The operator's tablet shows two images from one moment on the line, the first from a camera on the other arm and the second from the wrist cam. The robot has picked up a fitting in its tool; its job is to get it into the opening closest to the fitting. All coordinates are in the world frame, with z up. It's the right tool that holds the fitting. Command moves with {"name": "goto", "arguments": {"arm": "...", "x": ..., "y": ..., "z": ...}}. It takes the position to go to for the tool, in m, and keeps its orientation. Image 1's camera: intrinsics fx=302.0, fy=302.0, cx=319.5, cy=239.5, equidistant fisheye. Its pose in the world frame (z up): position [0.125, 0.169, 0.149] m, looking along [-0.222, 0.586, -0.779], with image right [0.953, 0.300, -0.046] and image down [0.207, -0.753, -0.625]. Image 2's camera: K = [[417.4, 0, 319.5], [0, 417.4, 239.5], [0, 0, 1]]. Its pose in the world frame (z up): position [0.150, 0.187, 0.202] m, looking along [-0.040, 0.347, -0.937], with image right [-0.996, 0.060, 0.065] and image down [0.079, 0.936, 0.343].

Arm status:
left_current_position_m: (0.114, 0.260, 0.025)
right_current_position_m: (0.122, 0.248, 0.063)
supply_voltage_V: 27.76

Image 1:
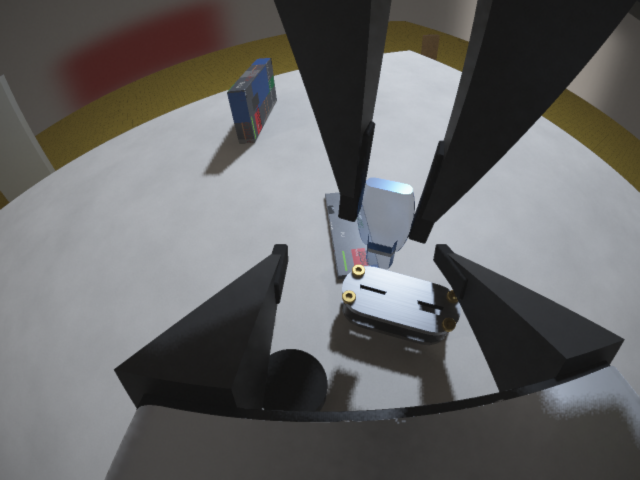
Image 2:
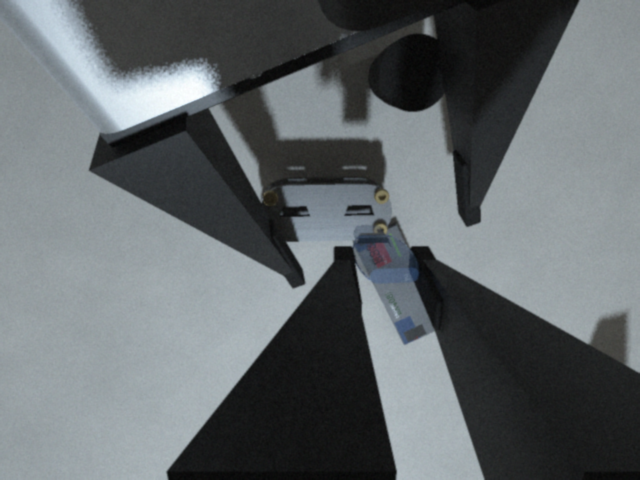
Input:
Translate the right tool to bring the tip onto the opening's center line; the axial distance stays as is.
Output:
{"name": "goto", "arguments": {"arm": "right", "x": 0.122, "y": 0.246, "z": 0.063}}
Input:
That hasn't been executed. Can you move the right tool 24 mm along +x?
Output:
{"name": "goto", "arguments": {"arm": "right", "x": 0.146, "y": 0.248, "z": 0.063}}
